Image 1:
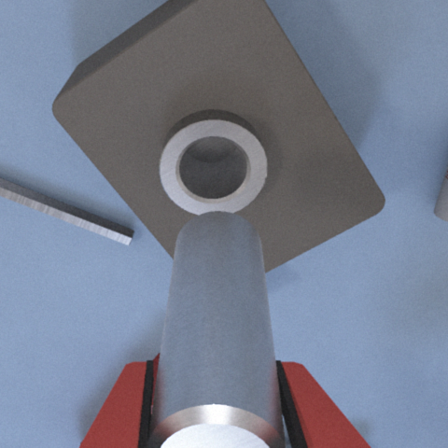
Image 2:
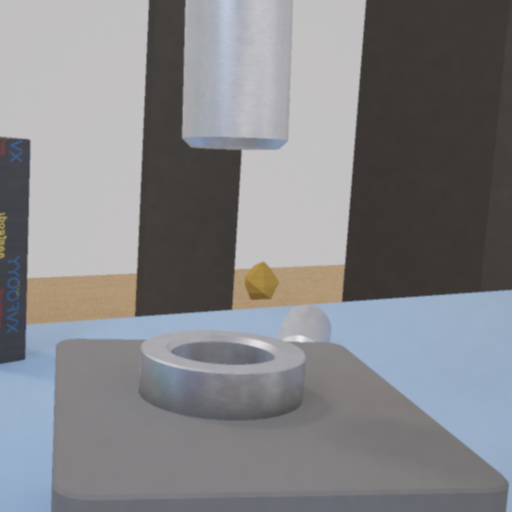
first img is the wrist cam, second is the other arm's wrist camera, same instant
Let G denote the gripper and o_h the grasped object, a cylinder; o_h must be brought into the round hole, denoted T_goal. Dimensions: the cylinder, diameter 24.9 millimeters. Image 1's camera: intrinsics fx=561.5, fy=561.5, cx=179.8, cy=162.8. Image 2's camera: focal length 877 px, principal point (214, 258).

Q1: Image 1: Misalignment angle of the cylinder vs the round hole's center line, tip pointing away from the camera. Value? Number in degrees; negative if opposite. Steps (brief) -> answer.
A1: If it were straight, the cylinder would be seen about 34° from end-on
It's seen about 32° from end-on
Its back end leans 34 - 32 = 2° nearer to the camera, so its tip points further from the camera
Final answer: 2

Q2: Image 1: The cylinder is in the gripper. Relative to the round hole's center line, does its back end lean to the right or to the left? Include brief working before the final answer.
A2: Tip at (218, 245)
50 mm back along its center line: (217, 371)
If it were straight, that would be at (228, 378)
The difference has a component of 10.9 px to the left
At about 4.73 px/mm, that's 10.9 / 4.73 = 2.3 mm
Its back end leans asin(2.3 / 50) = 3° that way, so its tip points to the right
Final answer: left

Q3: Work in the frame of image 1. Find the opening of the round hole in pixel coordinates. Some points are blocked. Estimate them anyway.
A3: (213, 170)

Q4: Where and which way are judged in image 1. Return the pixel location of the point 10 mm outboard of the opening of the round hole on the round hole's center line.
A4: (214, 183)

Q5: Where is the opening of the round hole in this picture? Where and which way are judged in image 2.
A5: (223, 349)

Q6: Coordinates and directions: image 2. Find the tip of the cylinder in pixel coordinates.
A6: (235, 148)

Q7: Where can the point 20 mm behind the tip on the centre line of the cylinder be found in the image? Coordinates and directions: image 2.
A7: (237, 61)

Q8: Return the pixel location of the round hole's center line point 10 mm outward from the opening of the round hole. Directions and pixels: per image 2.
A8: (225, 308)

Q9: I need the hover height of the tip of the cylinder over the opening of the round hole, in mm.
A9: 48.7

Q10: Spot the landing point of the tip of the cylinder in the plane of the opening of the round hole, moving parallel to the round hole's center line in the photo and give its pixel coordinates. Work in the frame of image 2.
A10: (223, 349)

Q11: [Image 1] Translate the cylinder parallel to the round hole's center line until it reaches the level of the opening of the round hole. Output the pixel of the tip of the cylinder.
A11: (212, 171)

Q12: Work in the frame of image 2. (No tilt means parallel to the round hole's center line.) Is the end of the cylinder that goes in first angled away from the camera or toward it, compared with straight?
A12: toward

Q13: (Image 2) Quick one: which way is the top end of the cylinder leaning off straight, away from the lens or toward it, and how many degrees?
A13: Away from the lens, 3°
